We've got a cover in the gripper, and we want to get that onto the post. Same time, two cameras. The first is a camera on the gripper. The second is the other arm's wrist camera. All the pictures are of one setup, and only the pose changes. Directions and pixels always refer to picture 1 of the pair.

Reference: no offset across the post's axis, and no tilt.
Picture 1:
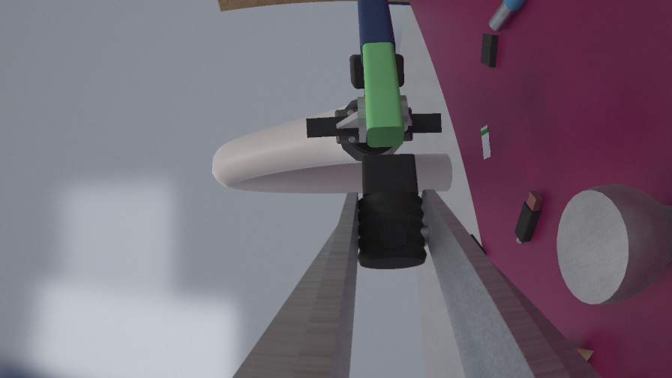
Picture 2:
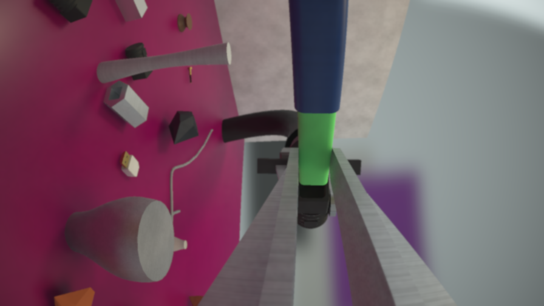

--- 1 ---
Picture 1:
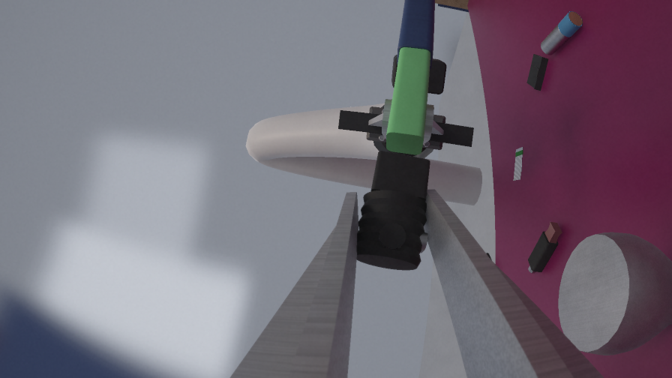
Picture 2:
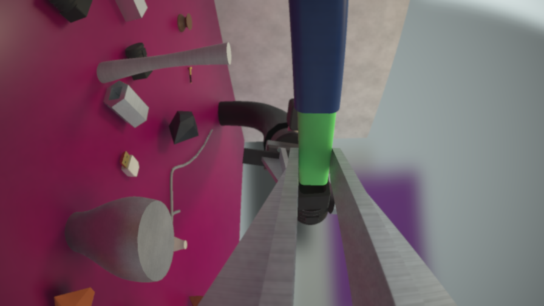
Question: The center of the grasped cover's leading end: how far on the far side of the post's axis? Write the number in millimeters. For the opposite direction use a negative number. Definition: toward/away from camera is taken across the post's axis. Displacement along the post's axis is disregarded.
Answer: -1.8
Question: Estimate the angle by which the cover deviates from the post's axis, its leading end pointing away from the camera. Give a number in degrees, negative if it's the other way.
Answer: 0
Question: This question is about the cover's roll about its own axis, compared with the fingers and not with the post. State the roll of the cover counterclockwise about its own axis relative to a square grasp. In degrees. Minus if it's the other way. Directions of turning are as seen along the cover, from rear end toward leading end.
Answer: -4

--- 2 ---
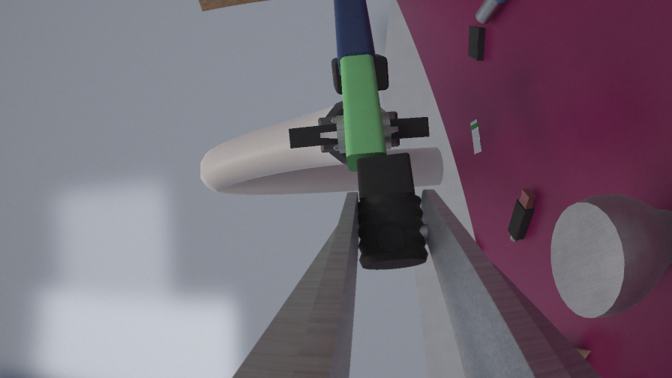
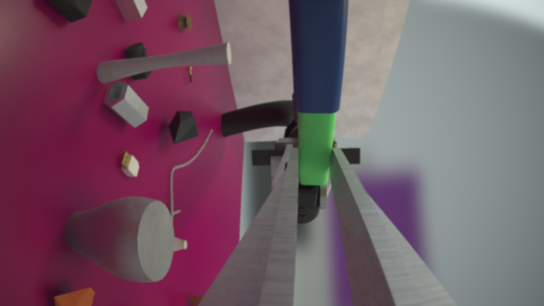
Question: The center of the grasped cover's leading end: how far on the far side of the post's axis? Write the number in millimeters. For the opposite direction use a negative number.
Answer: 2.0
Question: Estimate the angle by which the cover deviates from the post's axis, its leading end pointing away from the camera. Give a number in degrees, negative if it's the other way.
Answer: 0
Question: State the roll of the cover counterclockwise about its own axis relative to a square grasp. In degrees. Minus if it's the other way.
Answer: 6

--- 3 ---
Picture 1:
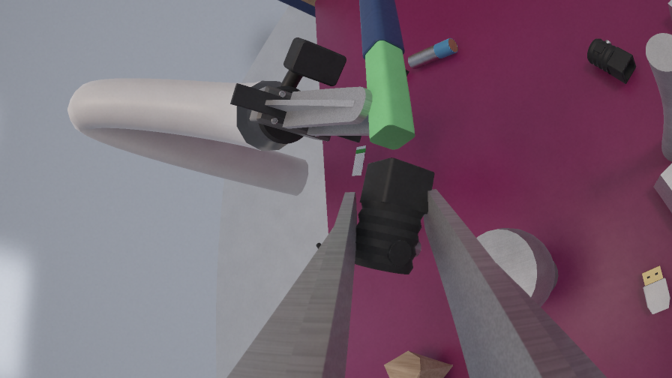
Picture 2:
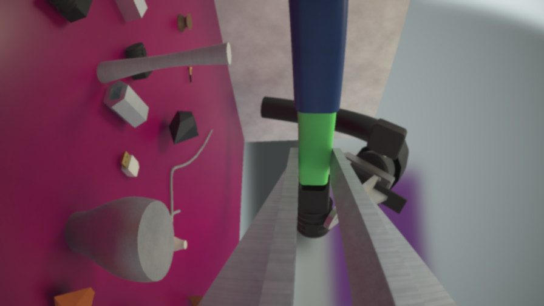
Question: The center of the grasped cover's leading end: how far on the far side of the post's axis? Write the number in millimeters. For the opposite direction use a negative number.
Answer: -3.4
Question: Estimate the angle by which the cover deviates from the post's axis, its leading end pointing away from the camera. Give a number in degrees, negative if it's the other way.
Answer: -14
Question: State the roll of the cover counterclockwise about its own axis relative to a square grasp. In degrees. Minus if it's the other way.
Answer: -28

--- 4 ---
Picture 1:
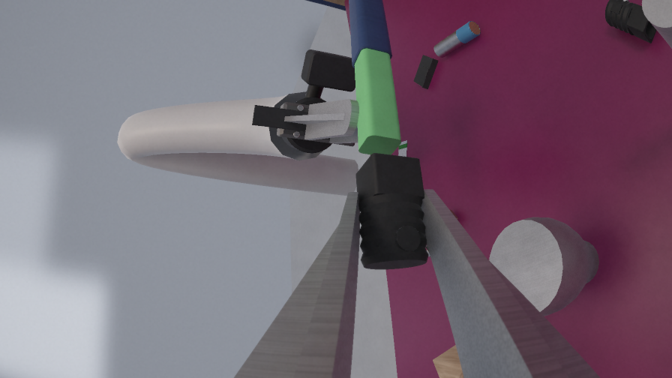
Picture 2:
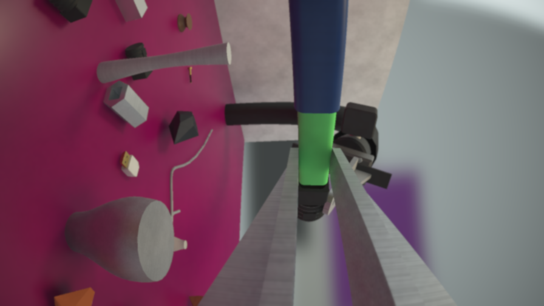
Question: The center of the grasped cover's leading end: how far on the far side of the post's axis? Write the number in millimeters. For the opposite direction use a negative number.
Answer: -4.4
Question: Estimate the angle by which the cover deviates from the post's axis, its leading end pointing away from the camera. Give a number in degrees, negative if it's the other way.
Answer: -2
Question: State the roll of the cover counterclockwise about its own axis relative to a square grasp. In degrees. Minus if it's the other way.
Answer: -22

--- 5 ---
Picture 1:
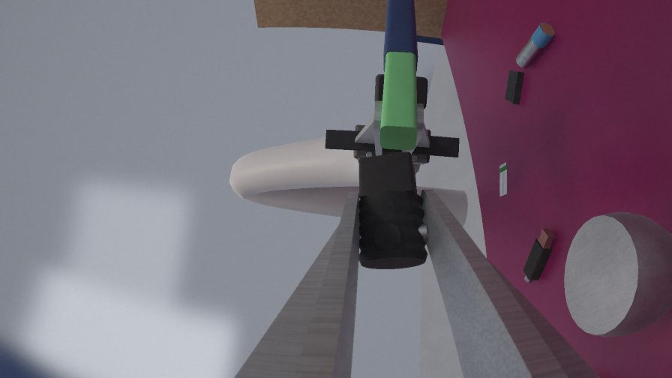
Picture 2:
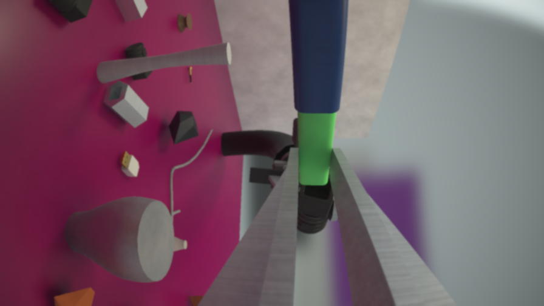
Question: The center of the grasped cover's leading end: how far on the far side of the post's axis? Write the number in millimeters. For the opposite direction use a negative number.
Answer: 0.0
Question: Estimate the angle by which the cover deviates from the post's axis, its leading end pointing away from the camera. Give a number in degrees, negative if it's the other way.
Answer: -6
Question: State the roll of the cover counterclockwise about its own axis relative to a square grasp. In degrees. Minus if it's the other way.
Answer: 11
